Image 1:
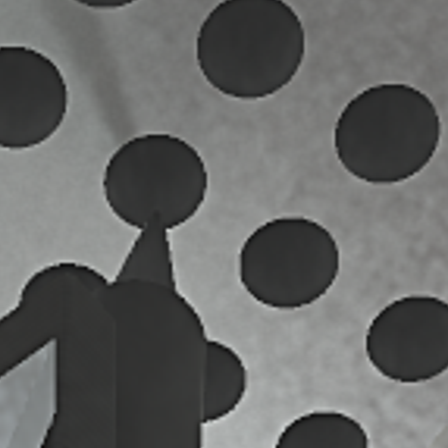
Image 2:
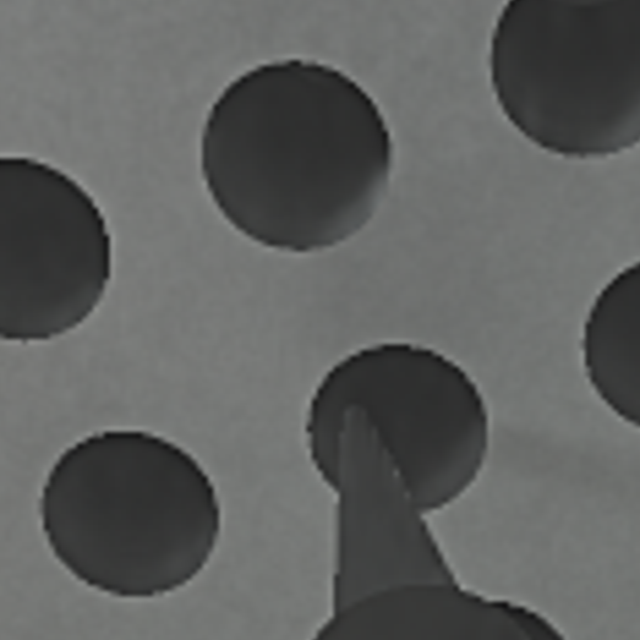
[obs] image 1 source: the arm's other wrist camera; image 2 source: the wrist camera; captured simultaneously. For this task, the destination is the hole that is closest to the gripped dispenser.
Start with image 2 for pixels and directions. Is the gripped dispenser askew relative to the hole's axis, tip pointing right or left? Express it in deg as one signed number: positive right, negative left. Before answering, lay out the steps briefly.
Tip at (355, 419)
30 mm back along its center line: (392, 584)
If it were straight, that would be at (326, 584)
The difference has a component of 65.1 px right
At about 15.23 px/mm, that's 65.1 / 15.23 = 4.3 mm
Its tail end leans asin(4.3 / 30) = 8° that way, so its tip points left
Final answer: -8
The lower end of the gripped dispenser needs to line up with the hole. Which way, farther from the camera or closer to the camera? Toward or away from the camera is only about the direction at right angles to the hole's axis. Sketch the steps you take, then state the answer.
Image 2: tip at (355, 419), hole at (397, 431)
Image 1: tip at (156, 219), hole at (155, 183)
Let g be the gap along the axis, d the offset away from image 2's camera, and s the offset to the right in image 2
s ≈ -3.3 mm
In image 2 it looks -0.5 mm out along the axis: 0.36 g + 0.93 d + 0.02 s = -0.5
In image 1 it looks 4.7 mm out along the axis: 0.38 g - 0.37 d - 0.85 s = 4.7
Solving: g = 3.3 mm, d = -1.7 mm
Final answer: farther
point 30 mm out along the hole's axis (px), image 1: (164, 280)
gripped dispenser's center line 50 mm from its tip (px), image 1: (133, 357)
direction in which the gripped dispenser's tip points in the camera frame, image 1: [0.09, -0.42, 0.90]
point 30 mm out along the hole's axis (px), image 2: (375, 595)
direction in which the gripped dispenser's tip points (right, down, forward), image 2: [-0.11, -0.52, 0.85]
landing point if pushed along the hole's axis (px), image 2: (357, 402)
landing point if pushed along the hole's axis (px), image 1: (155, 209)
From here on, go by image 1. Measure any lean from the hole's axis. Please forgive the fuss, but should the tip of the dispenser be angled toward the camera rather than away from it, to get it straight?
Yes
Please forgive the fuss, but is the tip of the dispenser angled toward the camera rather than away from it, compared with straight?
No
